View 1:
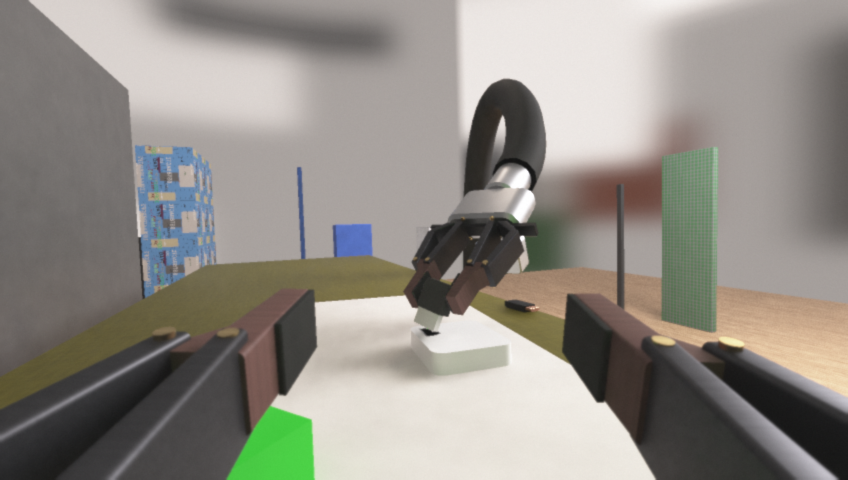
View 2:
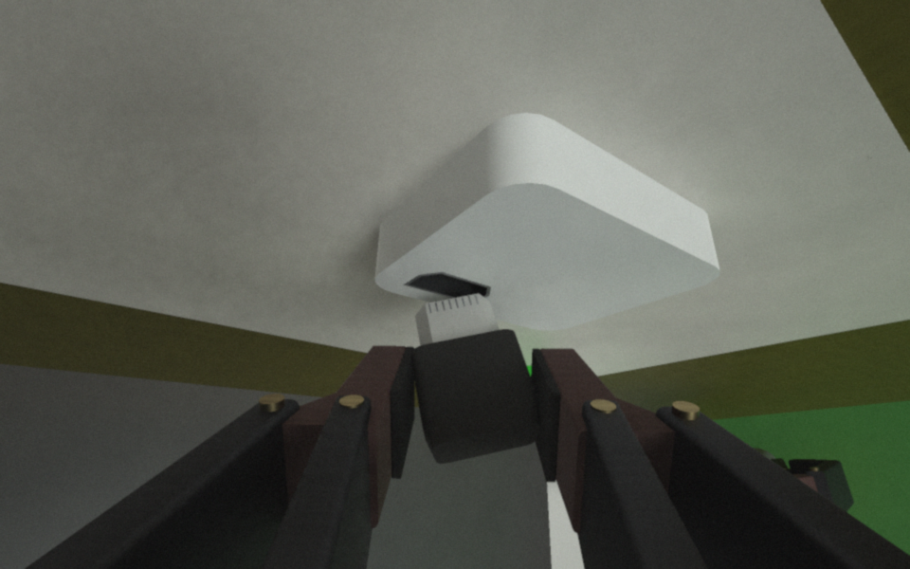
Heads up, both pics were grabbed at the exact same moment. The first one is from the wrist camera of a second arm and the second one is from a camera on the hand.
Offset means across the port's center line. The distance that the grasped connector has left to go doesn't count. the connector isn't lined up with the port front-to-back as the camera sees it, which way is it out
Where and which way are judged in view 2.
back, away from the camera
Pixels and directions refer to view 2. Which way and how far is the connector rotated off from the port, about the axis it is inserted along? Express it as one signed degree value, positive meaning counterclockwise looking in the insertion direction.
+36°
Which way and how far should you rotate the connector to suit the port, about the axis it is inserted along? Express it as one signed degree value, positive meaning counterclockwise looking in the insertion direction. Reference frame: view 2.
-36°
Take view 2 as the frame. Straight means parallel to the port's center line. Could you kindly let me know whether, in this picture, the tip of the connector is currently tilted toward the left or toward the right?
The tip is tilted toward the left.
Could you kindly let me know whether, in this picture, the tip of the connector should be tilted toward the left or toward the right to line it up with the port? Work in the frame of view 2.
The tip should be tilted toward the right.
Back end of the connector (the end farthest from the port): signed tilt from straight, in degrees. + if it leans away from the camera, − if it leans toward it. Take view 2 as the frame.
-18°
